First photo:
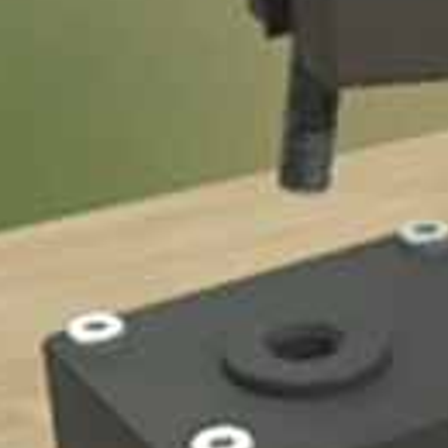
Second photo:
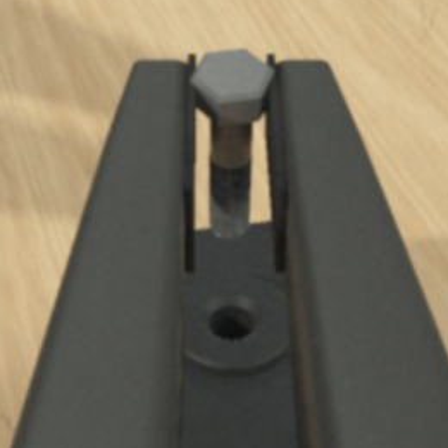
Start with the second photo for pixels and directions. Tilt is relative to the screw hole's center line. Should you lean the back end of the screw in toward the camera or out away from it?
away

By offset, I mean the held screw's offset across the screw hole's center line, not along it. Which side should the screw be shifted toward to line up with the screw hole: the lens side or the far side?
the far side
